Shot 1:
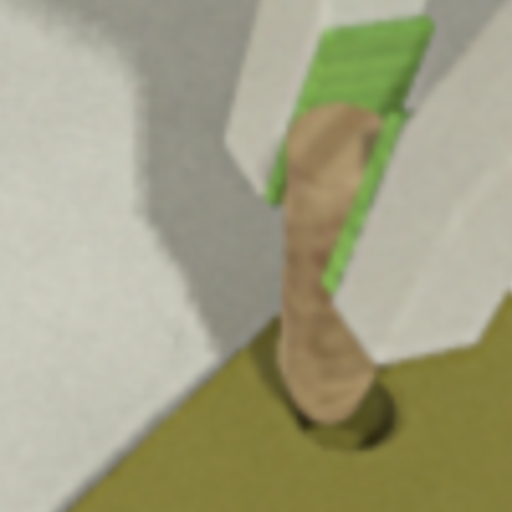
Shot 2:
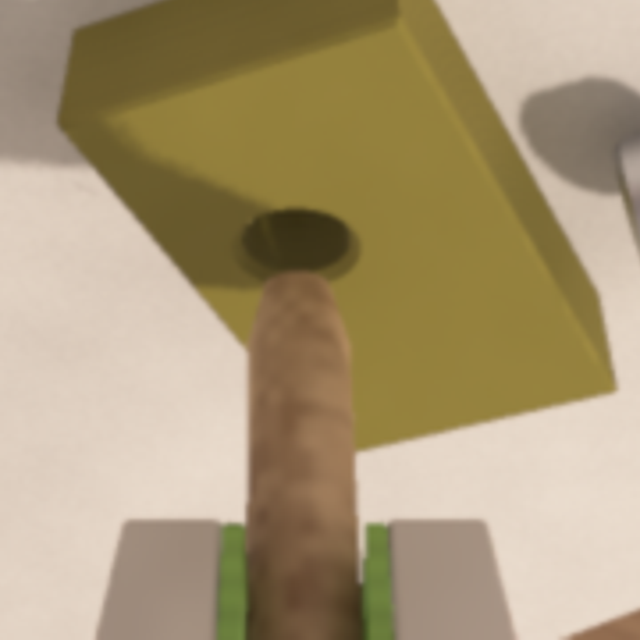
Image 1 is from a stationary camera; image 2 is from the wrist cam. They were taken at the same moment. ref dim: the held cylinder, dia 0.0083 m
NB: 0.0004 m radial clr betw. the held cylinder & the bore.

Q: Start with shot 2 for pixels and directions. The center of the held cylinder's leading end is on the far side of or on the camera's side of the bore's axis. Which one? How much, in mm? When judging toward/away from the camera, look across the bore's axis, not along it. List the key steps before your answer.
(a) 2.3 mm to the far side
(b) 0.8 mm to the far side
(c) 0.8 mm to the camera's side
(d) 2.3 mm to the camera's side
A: Shot 2: leading end at (296, 288), bore at (296, 249)
Shot 1: leading end at (326, 394), bore at (346, 402)
Let g be the gap along the axis, d the offset away from shot 2's camera, and s the offset to the right in shot 2
s ≈ 0.0 mm
In shot 2 it looks 3.1 mm out along the axis: 0.81 g + 0.58 d = 3.1
In shot 1 it looks 0.3 mm out along the axis: 0.63 g - 0.47 d - 0.62 s = 0.3
Solving: g = 2.2 mm, d = 2.3 mm
Answer: a

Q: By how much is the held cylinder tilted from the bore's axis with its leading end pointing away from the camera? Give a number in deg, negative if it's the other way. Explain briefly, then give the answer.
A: If it were straight, the held cylinder would be seen about 56° from end-on
It's seen about 62° from end-on
Its tail end leans 62 - 56 = 6° away from the camera, so its leading end points towards the camera
Answer: -6

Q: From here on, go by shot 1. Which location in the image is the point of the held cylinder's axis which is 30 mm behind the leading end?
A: (339, 173)

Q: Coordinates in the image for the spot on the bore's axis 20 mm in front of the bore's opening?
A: (375, 249)

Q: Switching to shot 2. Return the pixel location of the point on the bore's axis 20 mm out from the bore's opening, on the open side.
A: (295, 486)

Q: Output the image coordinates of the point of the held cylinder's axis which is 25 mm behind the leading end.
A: (304, 622)

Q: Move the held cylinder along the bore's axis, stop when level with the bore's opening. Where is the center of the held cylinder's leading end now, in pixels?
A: (297, 265)

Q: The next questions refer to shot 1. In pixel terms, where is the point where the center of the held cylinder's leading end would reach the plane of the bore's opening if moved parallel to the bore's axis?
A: (323, 410)

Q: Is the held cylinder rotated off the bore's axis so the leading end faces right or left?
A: Right

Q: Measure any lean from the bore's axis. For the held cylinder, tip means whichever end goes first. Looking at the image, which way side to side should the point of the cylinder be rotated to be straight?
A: Left

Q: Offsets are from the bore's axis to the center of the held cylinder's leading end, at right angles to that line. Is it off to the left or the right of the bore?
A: left

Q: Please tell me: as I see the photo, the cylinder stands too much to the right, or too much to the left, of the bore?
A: Too much to the left
